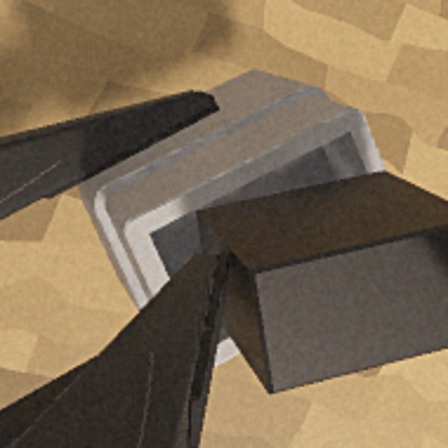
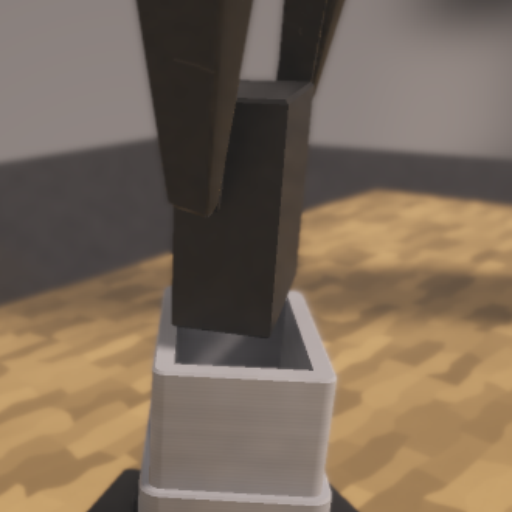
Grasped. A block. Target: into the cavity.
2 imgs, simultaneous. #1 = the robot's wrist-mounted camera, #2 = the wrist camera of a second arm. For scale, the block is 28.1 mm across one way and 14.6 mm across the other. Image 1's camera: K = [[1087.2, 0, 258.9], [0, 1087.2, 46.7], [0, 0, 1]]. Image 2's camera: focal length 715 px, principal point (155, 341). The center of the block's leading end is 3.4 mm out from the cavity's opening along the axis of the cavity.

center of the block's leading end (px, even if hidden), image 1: (298, 238)
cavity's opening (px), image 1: (277, 240)
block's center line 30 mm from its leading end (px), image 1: (371, 299)
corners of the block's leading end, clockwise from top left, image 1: (199, 212), (380, 173), (393, 263), (214, 306)
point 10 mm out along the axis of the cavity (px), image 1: (299, 257)
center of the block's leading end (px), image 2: (239, 300)
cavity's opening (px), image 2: (237, 325)
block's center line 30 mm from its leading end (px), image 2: (250, 105)
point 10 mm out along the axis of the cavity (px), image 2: (242, 264)
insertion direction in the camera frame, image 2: [-0.03, 0.92, 0.38]
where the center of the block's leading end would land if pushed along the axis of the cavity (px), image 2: (237, 320)
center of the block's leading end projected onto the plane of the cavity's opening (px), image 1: (291, 233)
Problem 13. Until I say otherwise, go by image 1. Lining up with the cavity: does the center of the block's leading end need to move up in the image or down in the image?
down
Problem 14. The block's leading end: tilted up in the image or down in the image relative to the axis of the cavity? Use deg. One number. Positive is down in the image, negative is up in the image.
0
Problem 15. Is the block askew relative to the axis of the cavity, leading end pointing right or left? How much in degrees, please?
right, 3°
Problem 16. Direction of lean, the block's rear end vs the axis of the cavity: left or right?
left
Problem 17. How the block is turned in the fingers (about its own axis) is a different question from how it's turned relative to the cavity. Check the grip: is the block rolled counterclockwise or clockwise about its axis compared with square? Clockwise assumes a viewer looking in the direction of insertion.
counterclockwise
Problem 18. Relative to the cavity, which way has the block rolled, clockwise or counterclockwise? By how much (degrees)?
clockwise, 14°
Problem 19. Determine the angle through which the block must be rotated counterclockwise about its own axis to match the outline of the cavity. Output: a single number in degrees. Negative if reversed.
+14
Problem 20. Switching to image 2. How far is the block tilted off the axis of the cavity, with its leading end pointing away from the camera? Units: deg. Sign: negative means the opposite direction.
+3
